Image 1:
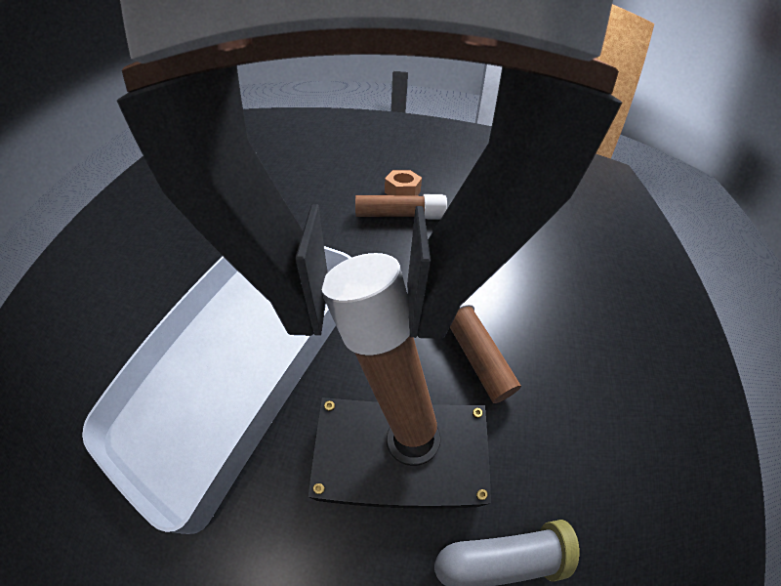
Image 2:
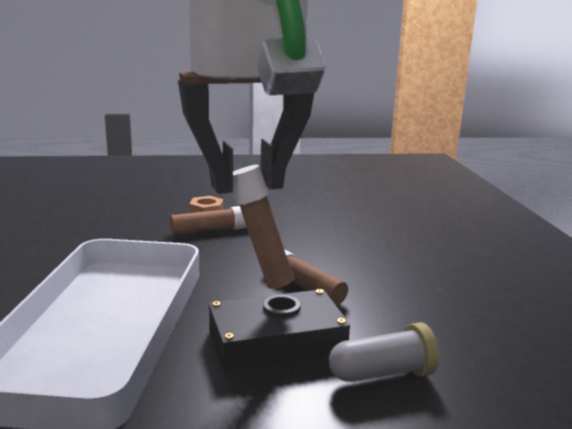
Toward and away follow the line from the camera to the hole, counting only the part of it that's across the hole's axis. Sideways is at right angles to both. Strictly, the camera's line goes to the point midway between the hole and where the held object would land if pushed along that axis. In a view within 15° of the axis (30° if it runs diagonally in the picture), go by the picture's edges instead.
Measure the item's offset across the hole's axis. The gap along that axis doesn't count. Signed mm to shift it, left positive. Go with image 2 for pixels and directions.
-1.5 mm
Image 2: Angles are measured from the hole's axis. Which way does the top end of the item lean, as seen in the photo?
Left
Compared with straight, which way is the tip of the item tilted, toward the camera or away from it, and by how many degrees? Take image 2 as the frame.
Toward the camera, 7°
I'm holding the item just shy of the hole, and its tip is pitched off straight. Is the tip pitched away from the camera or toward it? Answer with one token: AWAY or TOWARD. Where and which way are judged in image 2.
TOWARD
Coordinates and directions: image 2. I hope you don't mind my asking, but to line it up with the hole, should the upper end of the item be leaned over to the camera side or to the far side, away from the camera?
Camera side
